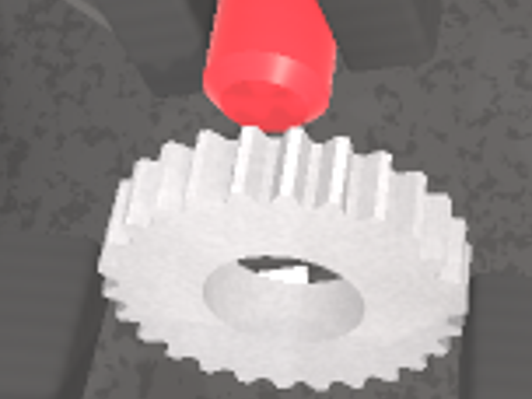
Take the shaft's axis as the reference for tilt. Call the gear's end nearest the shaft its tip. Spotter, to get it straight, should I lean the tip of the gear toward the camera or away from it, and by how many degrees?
Toward the camera, 5°

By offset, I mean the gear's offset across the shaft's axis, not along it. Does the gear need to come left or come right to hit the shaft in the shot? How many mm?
Left, 5 mm

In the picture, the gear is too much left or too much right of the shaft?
Too much right

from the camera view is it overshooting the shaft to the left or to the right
to the right
